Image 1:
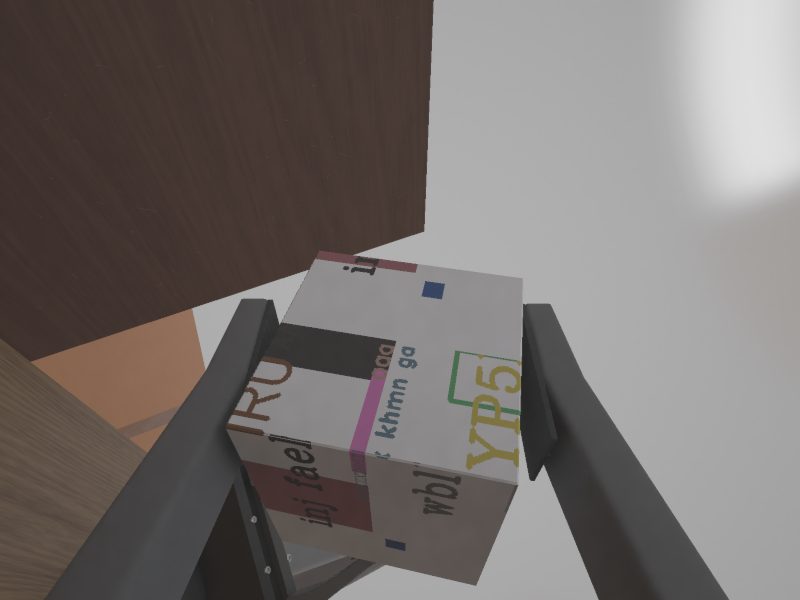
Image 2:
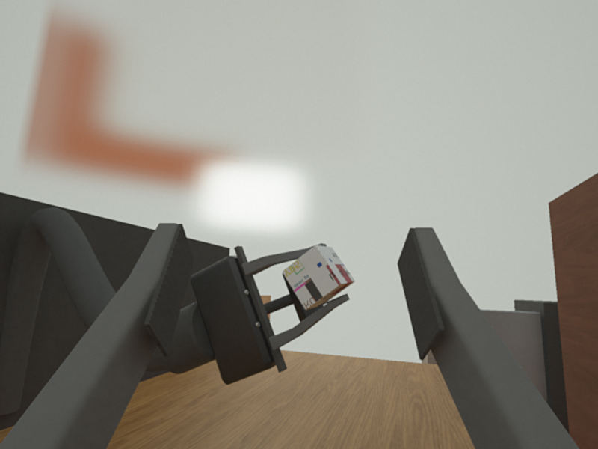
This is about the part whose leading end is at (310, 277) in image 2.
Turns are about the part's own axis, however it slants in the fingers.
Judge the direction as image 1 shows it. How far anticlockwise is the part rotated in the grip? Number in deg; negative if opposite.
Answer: -11.3
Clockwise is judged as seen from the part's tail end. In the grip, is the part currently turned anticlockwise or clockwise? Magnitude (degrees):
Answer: 11.3° clockwise
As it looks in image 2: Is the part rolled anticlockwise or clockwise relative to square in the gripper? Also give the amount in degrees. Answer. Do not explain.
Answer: 11.3° anticlockwise
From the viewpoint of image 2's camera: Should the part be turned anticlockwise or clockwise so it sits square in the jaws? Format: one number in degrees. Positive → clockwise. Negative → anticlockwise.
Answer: +11.3
